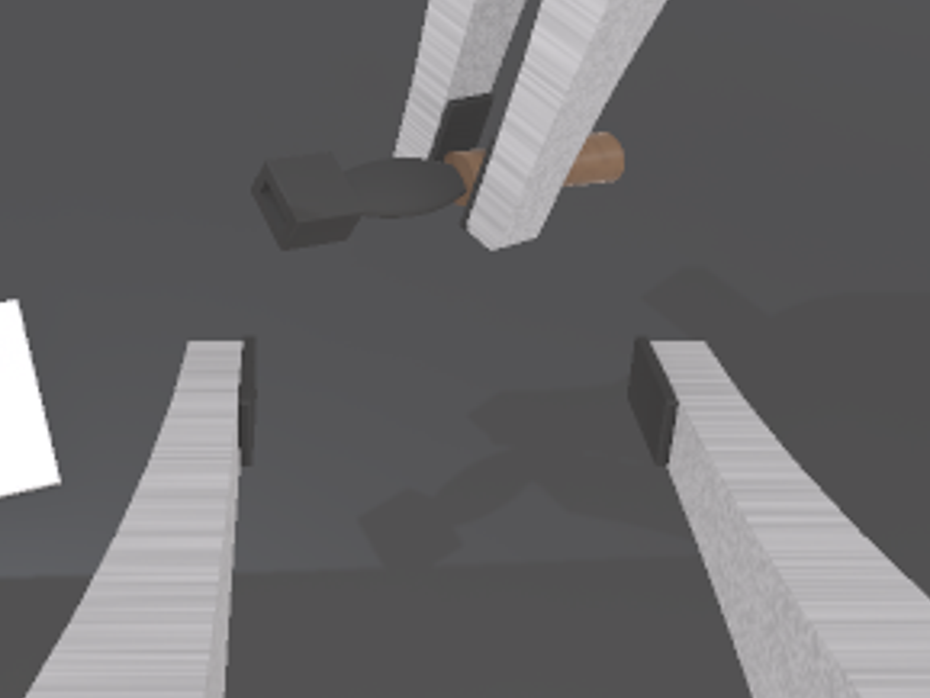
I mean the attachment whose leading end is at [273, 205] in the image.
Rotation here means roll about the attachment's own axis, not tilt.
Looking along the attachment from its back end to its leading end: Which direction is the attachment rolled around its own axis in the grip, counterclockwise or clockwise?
counterclockwise
